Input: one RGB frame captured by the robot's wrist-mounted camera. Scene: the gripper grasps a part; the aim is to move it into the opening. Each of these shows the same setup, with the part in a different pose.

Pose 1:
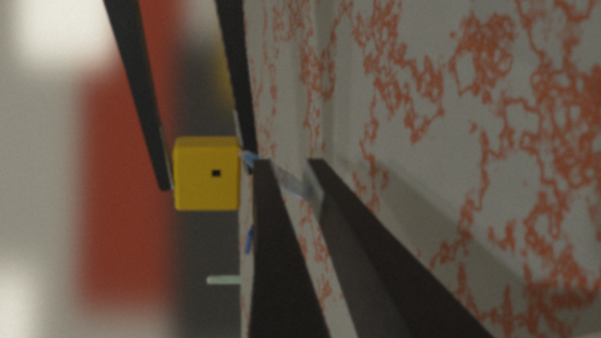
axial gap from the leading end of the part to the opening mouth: 9 mm

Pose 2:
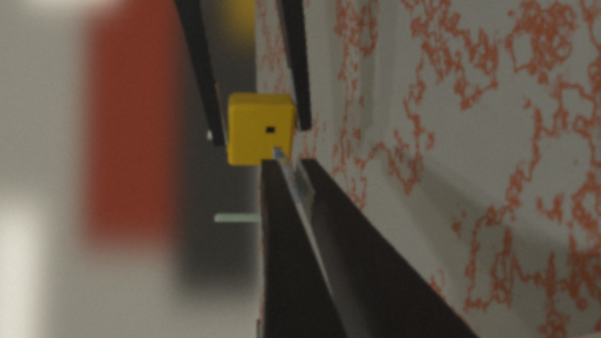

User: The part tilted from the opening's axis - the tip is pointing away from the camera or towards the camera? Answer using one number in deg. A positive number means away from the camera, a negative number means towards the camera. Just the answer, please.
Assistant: 7
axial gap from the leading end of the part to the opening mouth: 18 mm

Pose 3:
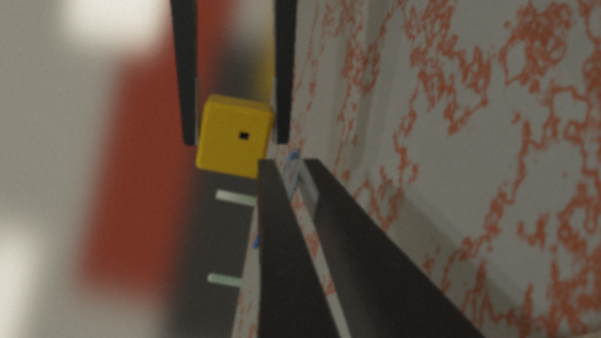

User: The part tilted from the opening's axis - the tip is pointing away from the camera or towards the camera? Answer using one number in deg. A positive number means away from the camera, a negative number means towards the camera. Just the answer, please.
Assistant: 1
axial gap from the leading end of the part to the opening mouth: 4 mm
